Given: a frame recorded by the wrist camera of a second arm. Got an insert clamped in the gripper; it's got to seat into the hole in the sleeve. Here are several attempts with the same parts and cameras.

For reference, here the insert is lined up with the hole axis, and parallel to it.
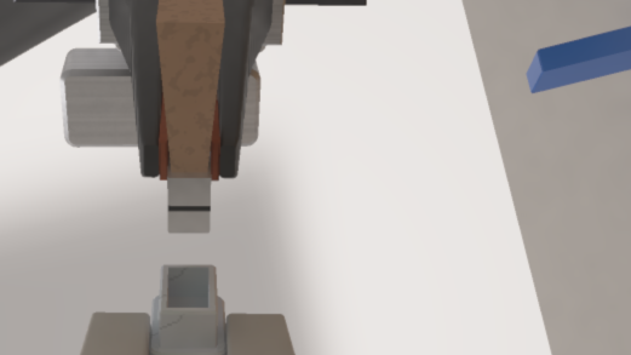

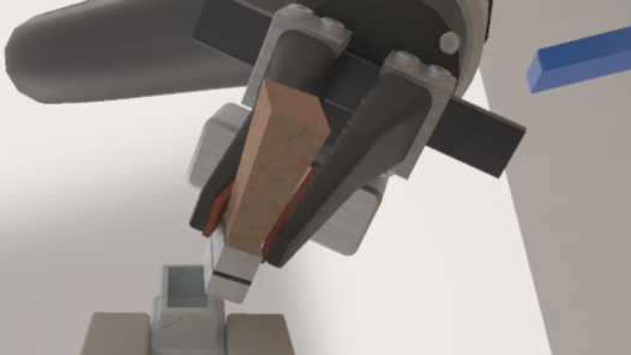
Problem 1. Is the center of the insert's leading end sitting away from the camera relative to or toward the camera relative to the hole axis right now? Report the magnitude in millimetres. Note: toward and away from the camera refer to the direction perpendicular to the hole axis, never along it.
0 mm

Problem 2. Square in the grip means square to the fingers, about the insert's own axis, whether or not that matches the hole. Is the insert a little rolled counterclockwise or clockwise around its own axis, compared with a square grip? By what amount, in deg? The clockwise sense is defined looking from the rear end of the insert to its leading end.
19 deg counterclockwise

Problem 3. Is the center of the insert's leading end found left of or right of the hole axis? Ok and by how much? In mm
5 mm right
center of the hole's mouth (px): x=188, y=286
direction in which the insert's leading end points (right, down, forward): [-0.33, 0.78, 0.52]

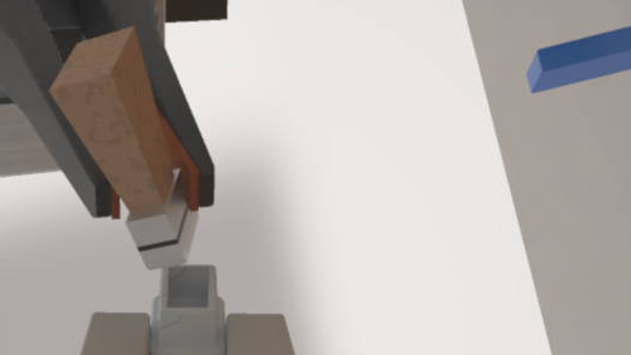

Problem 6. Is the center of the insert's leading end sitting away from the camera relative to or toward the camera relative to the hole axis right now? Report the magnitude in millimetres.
4 mm toward

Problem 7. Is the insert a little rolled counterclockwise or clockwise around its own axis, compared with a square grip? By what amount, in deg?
25 deg clockwise

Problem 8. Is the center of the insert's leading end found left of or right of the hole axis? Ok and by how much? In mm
2 mm left
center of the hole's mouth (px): x=188, y=286
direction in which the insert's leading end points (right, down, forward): [0.34, 0.73, 0.60]

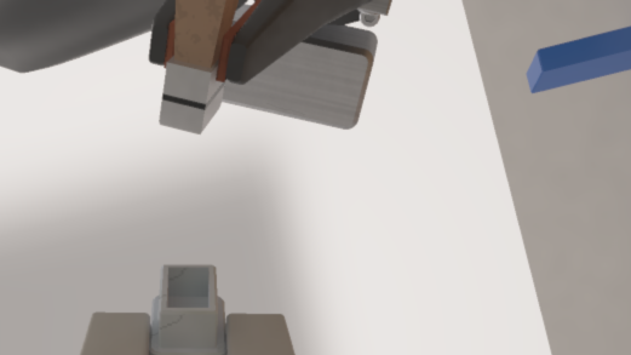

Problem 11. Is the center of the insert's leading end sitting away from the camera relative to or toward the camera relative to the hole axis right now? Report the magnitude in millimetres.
1 mm away

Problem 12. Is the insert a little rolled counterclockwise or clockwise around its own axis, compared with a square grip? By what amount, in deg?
0 deg

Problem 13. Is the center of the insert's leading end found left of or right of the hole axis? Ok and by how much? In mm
0 mm
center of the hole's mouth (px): x=188, y=286
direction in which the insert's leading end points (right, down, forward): [-0.15, 0.81, 0.57]

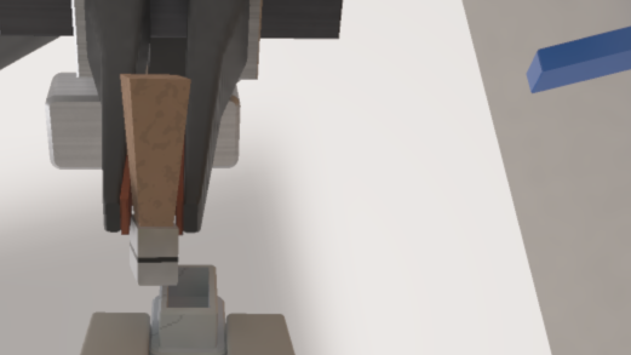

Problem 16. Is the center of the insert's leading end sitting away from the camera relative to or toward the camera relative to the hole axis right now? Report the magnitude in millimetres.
0 mm

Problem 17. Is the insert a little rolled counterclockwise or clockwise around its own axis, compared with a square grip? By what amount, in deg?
9 deg counterclockwise

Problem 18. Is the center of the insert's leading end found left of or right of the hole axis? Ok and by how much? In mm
5 mm left
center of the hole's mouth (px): x=188, y=286
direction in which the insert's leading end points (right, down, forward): [-0.02, 0.94, 0.33]

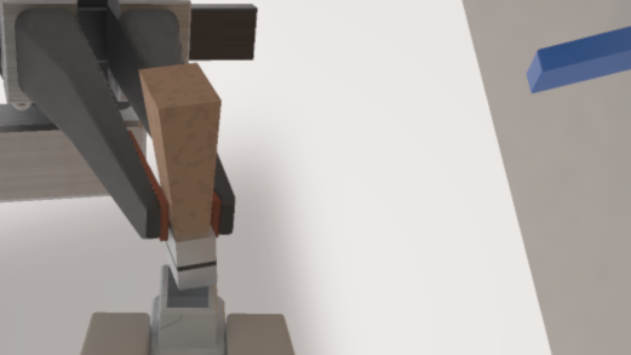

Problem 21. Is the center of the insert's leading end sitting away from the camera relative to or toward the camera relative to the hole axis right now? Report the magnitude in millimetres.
2 mm away

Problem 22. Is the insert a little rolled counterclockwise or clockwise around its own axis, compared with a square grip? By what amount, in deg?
0 deg

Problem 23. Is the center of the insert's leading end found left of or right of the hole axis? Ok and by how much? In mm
0 mm
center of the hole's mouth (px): x=188, y=286
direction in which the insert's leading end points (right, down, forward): [0.04, 0.78, 0.63]

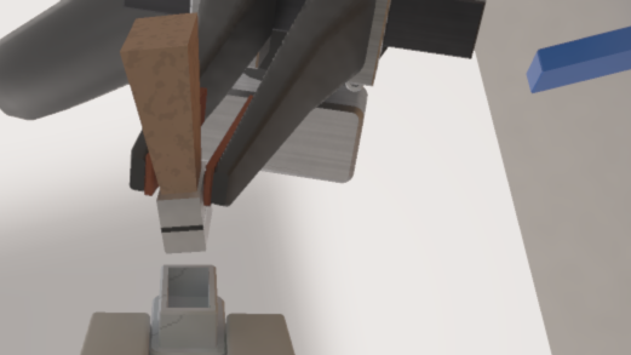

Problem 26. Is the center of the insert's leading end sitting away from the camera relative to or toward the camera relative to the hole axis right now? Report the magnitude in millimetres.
2 mm toward

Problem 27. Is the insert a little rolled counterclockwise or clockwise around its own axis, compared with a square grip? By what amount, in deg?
9 deg counterclockwise

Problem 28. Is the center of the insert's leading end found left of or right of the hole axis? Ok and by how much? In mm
0 mm
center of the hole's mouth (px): x=188, y=286
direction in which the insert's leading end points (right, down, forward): [0.12, 0.80, 0.58]

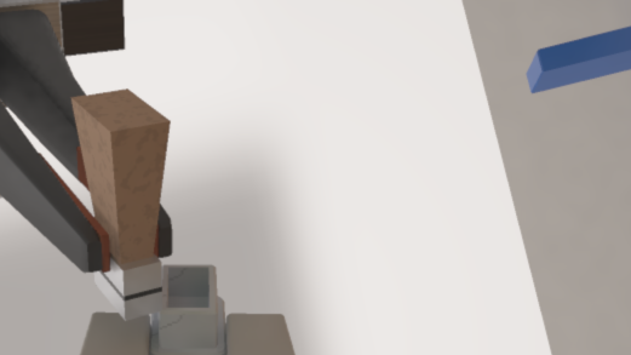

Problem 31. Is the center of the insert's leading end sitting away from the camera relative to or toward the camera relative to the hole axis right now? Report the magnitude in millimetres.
3 mm toward

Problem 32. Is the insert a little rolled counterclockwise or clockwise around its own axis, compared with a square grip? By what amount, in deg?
2 deg counterclockwise

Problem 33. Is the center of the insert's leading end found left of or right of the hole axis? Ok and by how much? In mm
9 mm left
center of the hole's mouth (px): x=188, y=286
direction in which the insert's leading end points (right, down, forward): [-0.01, 0.82, 0.58]
